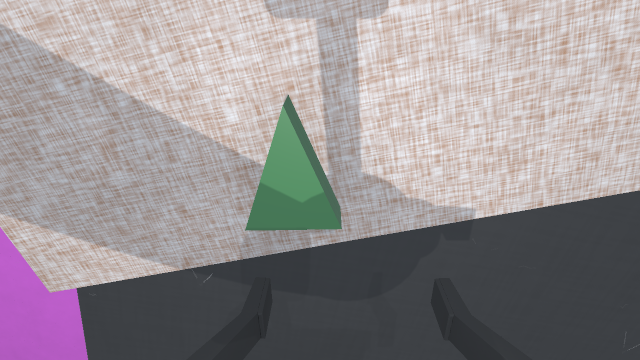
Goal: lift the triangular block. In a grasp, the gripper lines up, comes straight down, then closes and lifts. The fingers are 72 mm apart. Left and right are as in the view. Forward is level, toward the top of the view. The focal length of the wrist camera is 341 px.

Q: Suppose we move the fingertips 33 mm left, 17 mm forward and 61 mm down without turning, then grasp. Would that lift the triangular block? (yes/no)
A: yes

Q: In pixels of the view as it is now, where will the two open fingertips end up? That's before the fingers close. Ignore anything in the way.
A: (230, 192) and (351, 192)
